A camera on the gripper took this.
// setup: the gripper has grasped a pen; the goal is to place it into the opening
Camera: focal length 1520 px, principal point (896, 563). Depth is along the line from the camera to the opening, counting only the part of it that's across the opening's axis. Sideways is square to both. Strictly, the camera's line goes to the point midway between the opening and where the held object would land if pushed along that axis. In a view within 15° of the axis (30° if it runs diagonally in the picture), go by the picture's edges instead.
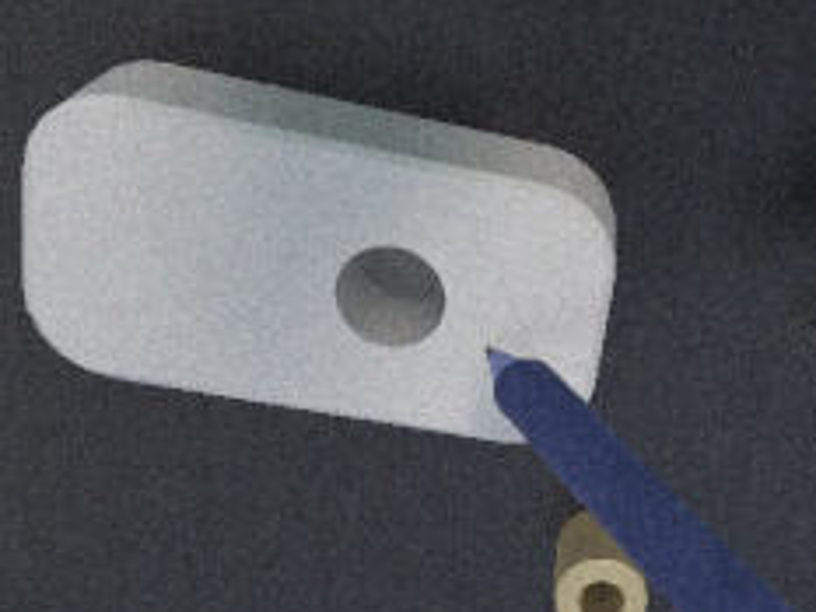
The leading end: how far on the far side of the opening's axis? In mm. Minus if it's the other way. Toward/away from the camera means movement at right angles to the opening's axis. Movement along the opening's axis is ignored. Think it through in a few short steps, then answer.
Leading end at (488, 349), opening at (390, 297)
Gap along the axis ≈ 0.3 mm
Pushed straight in, it lands at (488, 348)
Its miss has a component of 21.0 px to the far side
Scale that way ≈ 6.34 px/mm
Offset = 21.0 / 6.34 = 3.3 mm
Answer: +3.3
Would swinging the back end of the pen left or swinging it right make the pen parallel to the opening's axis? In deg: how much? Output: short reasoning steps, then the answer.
Leading end at (488, 349)
50 mm back along its center line: (610, 480)
If it were straight, that would be at (460, 496)
The difference has a component of 141.1 px right
At about 8.34 px/mm, that's 141.1 / 8.34 = 16.9 mm
Its back end leans asin(16.9 / 50) = 20° that way, so its leading end points left
Answer: left, 20°
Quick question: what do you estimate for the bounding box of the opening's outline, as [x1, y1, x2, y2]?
[335, 246, 445, 347]
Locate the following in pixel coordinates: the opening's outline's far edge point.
(378, 345)
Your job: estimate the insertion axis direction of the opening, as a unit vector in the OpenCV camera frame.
[-0.16, -0.48, 0.86]
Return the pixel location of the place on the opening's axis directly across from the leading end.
(390, 298)
